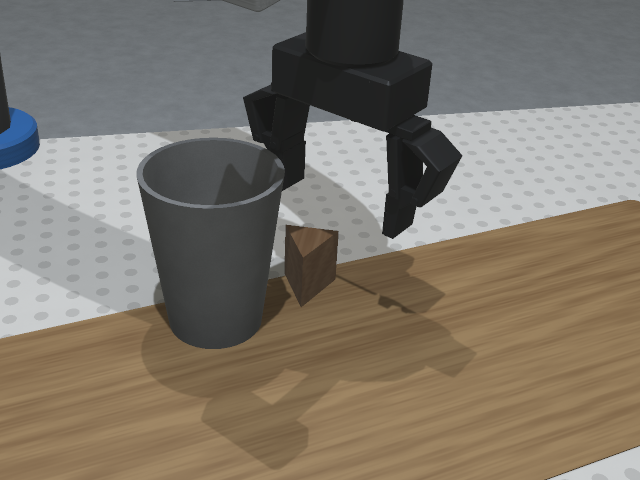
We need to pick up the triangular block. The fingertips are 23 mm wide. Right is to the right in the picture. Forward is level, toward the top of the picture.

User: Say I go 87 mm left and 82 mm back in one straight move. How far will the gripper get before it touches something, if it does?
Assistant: About 22 mm
